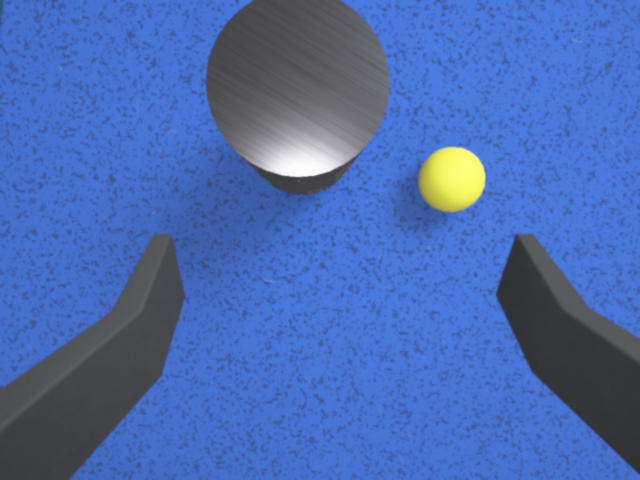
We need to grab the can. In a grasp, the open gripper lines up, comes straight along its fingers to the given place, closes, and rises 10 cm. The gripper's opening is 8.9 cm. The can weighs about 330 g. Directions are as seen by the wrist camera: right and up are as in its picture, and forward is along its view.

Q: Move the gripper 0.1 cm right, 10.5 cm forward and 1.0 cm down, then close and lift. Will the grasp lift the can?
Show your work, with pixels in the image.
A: Open fingertips: (244, 274) and (422, 274)
Their height above the table: 6.0 cm
Way in: clear.
Between the pads: nothing. They close 4.1 cm to the side of it.
Answer: No

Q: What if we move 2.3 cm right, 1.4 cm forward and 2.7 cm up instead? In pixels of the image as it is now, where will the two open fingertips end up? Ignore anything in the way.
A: (269, 173) and (562, 173)
